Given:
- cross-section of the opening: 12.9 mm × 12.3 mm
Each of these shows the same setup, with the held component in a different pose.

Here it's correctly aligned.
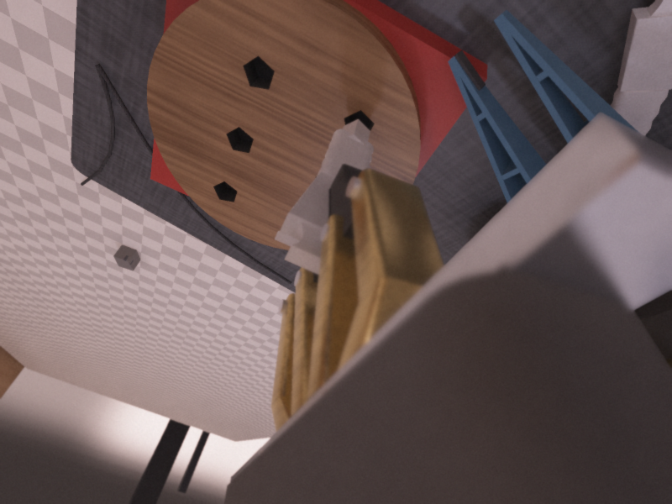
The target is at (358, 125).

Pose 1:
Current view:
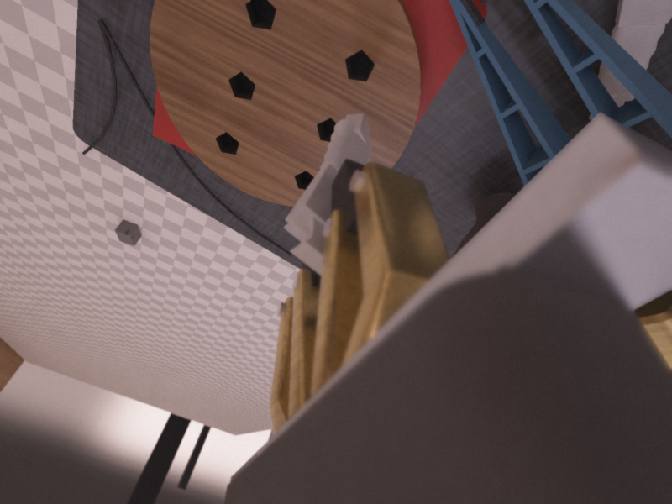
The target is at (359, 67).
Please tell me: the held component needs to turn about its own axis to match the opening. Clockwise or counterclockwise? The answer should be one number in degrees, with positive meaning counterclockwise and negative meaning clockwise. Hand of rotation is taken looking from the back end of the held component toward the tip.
21.2
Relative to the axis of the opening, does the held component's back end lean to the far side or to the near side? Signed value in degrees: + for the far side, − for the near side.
1.7
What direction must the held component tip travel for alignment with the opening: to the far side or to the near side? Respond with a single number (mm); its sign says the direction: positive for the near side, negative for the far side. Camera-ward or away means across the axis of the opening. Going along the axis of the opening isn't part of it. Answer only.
13
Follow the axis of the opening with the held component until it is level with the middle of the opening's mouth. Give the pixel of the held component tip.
(363, 101)
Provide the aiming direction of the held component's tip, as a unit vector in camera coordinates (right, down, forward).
[0.16, -0.70, 0.70]
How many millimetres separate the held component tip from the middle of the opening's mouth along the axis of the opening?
25 mm

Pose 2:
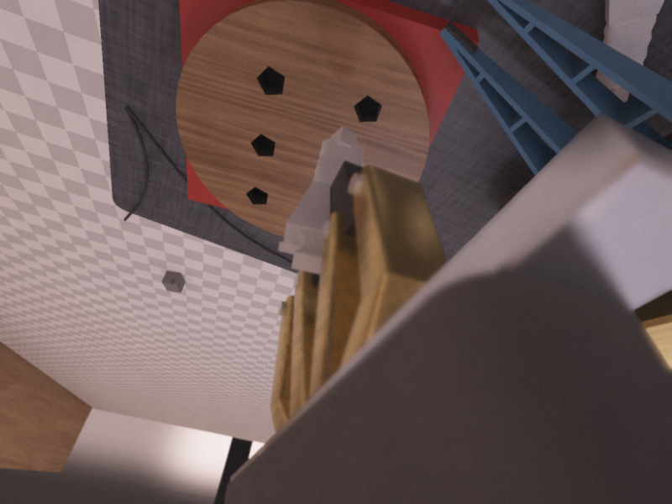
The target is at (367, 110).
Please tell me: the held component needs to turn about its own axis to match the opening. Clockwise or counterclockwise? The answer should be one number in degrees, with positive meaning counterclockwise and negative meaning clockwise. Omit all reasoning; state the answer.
-2.3
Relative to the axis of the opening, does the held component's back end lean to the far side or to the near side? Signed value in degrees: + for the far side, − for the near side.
-3.4
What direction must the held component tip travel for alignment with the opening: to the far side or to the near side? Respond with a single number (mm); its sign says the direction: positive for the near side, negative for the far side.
3
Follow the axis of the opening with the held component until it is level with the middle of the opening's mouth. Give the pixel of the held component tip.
(348, 113)
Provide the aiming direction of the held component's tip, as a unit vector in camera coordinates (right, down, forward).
[0.09, -0.65, 0.75]
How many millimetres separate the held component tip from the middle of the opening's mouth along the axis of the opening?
24 mm

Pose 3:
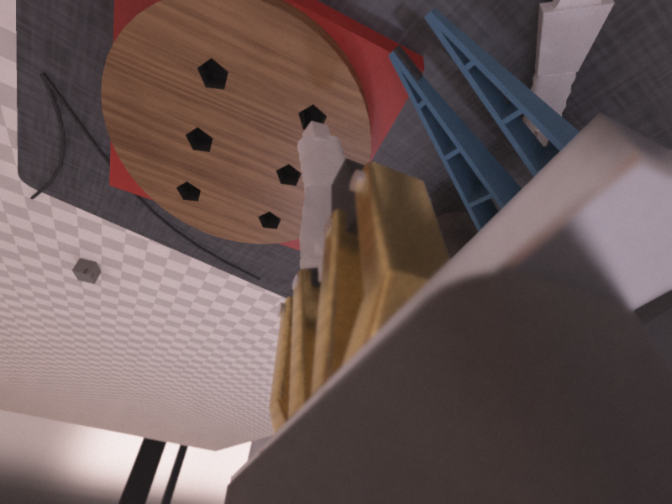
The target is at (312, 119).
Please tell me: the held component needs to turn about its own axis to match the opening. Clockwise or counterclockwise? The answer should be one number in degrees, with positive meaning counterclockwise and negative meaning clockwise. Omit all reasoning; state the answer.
-22.9
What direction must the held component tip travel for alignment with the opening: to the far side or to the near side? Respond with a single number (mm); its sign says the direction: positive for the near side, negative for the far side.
-3
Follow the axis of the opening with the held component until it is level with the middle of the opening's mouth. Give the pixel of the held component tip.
(319, 113)
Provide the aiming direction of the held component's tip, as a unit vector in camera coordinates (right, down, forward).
[-0.15, -0.69, 0.71]
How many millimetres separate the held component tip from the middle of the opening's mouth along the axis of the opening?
19 mm

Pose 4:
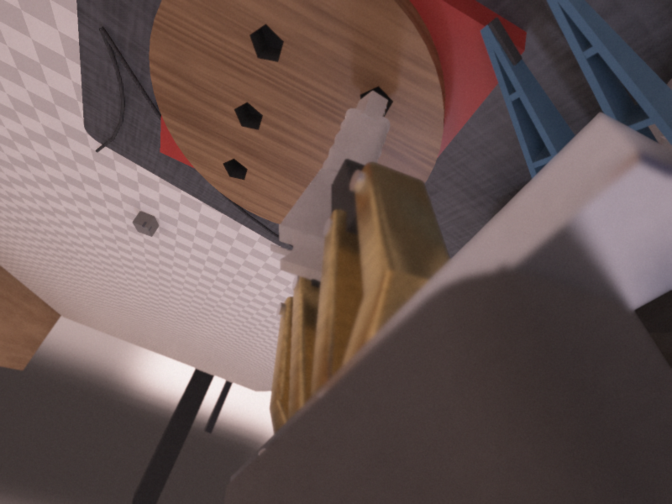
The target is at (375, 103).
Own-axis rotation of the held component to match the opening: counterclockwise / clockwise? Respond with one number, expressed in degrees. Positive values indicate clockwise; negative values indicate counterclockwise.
14.1
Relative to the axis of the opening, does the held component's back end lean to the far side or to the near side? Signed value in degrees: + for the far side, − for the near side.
7.1
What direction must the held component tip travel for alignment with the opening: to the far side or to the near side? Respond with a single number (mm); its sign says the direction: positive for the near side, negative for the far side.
0
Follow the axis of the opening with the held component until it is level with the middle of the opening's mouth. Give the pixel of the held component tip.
(374, 102)
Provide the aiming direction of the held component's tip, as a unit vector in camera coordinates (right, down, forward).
[0.28, -0.80, 0.53]
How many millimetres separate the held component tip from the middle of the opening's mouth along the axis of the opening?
1 mm

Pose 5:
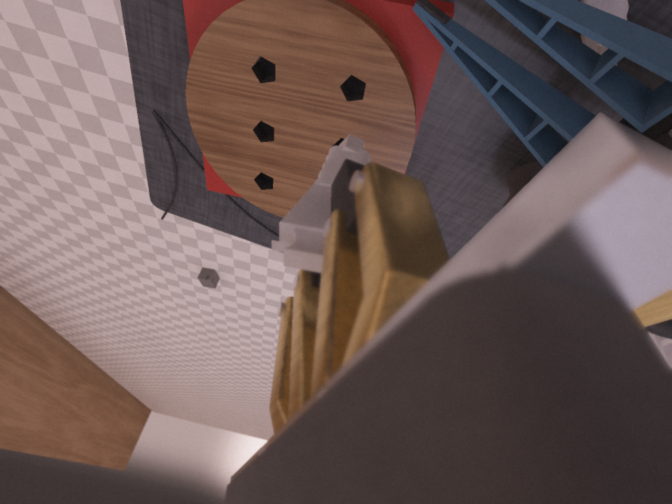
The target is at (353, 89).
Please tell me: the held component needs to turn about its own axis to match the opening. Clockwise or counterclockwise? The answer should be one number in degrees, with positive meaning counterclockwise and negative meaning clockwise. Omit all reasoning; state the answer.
-3.3
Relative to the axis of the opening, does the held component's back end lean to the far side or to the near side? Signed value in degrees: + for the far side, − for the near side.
-5.1
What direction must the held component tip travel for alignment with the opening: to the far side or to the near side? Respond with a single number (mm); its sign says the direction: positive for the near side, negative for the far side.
6
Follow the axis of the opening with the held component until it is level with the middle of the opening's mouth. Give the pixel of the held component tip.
(364, 107)
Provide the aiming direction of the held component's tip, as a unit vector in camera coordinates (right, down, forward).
[0.16, -0.61, 0.78]
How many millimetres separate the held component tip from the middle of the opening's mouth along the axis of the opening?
42 mm

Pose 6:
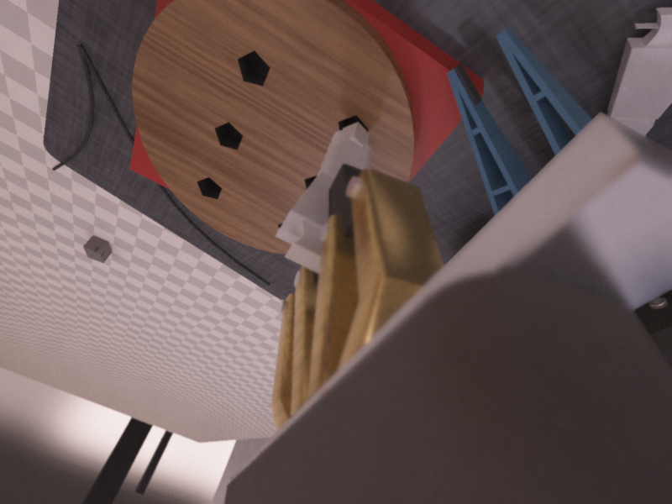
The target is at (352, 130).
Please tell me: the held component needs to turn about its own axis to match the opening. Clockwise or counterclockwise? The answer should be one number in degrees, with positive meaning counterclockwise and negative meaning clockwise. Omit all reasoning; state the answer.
-1.6
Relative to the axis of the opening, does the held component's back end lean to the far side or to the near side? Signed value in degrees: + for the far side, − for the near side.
0.0
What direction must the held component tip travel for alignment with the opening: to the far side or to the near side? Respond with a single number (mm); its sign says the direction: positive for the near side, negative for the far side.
1
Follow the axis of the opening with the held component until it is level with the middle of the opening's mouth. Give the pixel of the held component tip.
(356, 133)
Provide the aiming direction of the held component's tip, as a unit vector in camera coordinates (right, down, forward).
[0.17, -0.66, 0.73]
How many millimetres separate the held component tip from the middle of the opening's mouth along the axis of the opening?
1 mm
